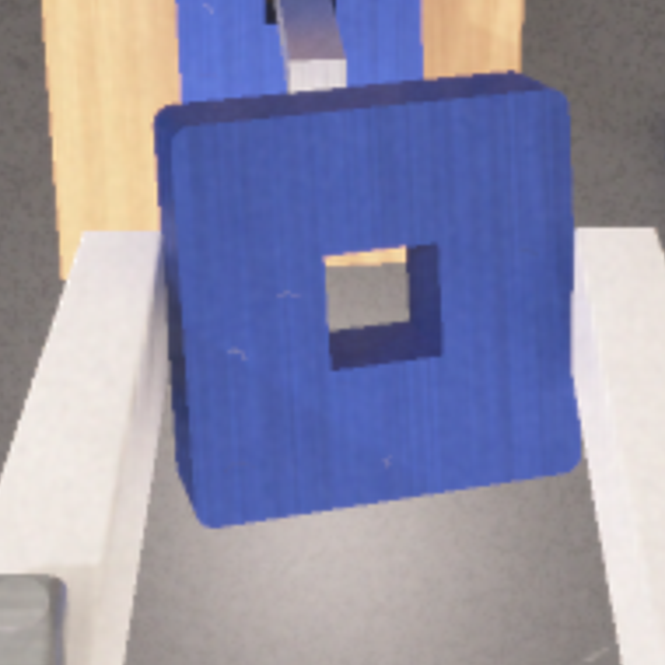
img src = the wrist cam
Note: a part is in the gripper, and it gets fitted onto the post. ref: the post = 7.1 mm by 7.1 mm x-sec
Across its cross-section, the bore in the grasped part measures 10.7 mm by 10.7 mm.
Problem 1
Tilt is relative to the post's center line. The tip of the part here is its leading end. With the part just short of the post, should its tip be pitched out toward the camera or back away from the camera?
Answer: Out toward the camera
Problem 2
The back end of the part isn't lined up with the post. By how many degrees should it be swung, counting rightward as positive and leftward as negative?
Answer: -11°
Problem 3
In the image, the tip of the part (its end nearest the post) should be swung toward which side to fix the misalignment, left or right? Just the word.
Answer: right
